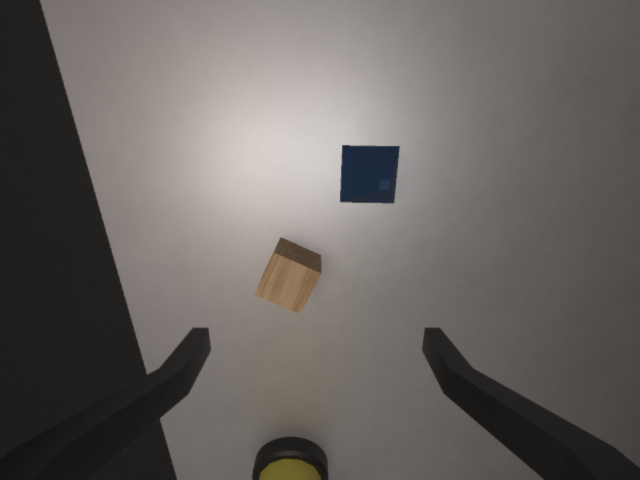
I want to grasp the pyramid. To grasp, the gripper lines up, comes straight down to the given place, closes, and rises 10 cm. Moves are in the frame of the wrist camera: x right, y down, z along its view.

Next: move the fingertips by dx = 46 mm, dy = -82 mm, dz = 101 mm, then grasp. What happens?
It's held firmly, and lifts cleanly.
